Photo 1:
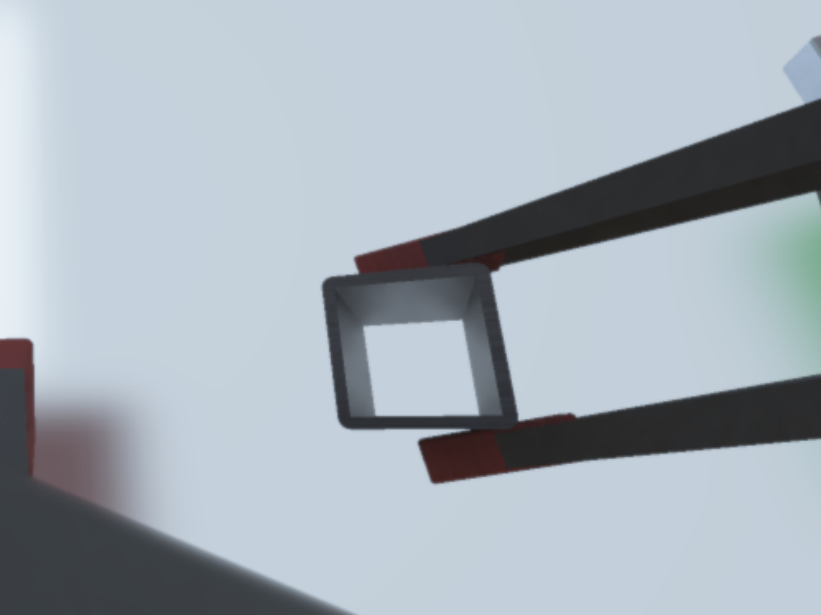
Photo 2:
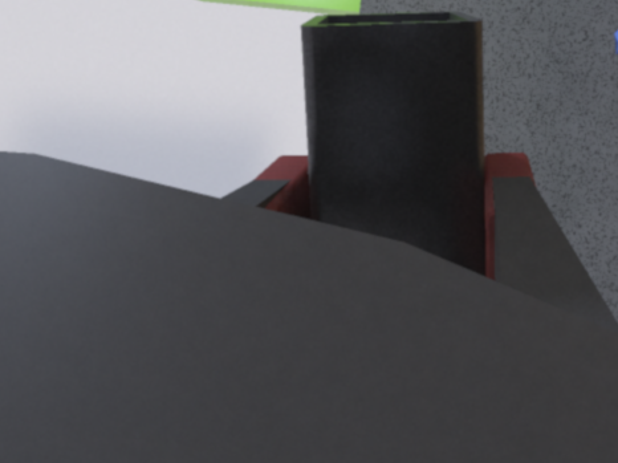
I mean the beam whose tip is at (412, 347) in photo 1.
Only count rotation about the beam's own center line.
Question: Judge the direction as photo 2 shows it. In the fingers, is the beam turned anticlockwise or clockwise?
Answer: Anticlockwise

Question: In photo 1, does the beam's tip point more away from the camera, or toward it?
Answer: Toward
